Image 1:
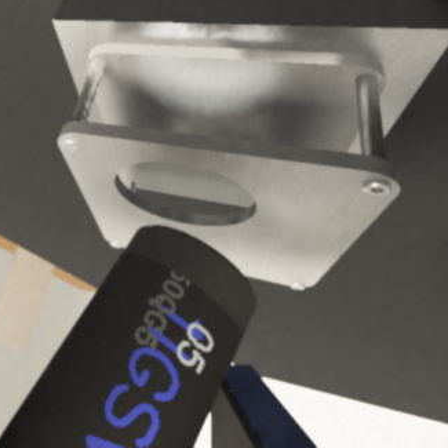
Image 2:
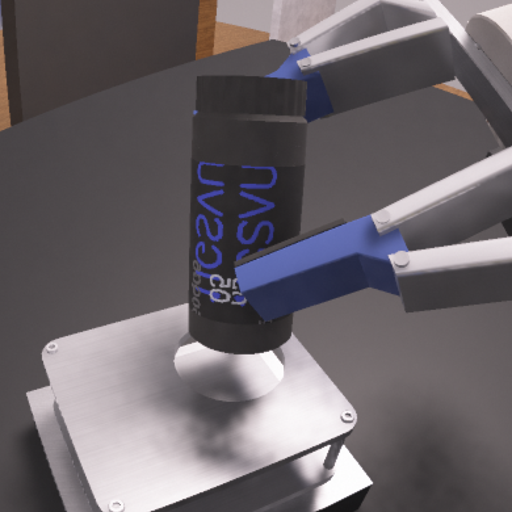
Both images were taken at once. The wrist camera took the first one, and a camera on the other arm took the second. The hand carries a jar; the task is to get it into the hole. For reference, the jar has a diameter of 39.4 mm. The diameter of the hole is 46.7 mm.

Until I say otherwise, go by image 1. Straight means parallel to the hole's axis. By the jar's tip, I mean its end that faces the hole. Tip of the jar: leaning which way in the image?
Right
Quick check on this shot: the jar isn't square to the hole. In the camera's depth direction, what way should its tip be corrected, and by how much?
Toward the camera, 6°
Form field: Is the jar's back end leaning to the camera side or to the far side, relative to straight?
The back end leans 6° to the camera side.
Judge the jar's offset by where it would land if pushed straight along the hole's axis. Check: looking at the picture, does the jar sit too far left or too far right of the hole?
Too far right
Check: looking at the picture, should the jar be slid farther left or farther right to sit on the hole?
Farther left
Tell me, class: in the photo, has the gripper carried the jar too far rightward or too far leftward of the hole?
It has carried it too far rightward.
